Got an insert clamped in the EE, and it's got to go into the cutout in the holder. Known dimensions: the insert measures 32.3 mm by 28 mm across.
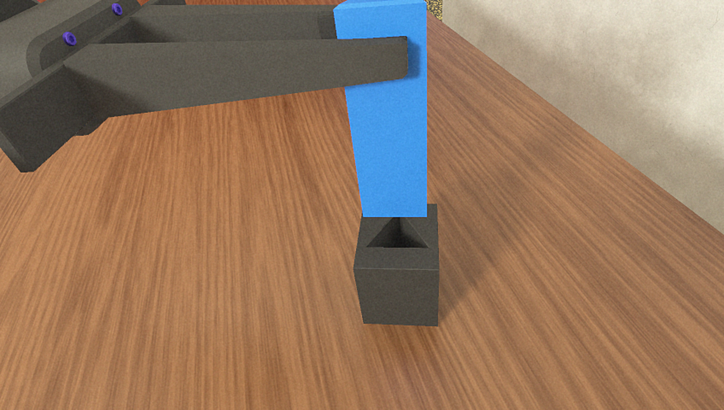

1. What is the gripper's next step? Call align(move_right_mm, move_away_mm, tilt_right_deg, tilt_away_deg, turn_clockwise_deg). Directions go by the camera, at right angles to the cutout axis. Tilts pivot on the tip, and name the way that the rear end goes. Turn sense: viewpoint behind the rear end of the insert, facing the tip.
align(0.0, 0.0, 0, 0, 0)
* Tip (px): (395,206)
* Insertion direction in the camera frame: [0.11, 0.74, 0.67]
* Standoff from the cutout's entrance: 21 mm
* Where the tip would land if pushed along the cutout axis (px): (397,233)
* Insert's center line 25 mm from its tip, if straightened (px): (393,168)
